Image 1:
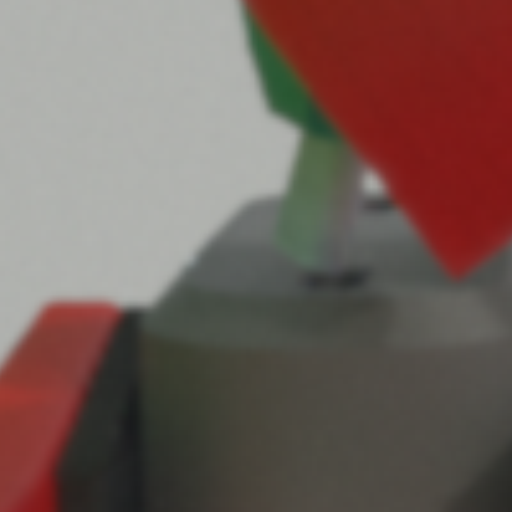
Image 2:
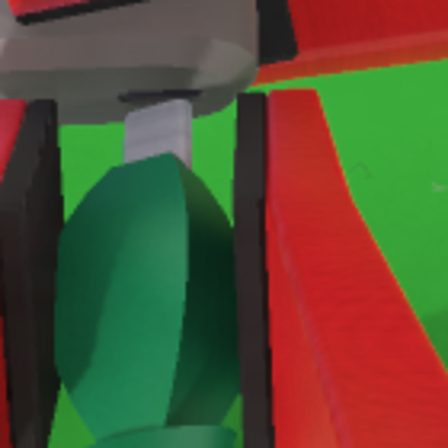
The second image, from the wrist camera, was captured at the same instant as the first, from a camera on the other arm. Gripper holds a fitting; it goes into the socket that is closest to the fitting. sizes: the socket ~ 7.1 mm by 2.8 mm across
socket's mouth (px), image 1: (335, 276)
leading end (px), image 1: (306, 257)
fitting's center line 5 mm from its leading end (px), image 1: (331, 158)
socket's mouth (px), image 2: (162, 96)
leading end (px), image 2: (158, 111)
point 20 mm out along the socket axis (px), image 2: (164, 329)
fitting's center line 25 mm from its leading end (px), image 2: (149, 381)
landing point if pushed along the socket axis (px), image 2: (158, 101)
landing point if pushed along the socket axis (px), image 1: (306, 275)
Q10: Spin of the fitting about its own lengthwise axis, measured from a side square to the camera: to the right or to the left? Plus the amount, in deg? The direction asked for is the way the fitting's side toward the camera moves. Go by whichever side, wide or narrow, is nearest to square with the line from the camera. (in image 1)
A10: right, 22°
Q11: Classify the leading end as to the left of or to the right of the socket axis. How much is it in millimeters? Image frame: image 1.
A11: left, 1 mm
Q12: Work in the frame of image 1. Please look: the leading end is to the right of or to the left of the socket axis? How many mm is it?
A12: left, 1 mm
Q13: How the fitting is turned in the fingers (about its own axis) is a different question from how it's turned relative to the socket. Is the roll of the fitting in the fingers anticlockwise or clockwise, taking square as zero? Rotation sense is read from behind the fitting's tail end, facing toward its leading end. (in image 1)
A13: anticlockwise
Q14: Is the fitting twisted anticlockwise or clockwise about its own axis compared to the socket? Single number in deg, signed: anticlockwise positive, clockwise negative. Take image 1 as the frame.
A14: 25
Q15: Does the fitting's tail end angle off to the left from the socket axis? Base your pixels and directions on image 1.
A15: no
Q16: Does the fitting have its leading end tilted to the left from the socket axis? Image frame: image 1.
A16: yes
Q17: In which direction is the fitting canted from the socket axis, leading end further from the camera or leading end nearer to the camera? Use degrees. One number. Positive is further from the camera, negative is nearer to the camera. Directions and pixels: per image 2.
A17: 15
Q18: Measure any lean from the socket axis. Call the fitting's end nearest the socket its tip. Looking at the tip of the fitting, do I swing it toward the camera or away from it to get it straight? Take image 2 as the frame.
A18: Toward
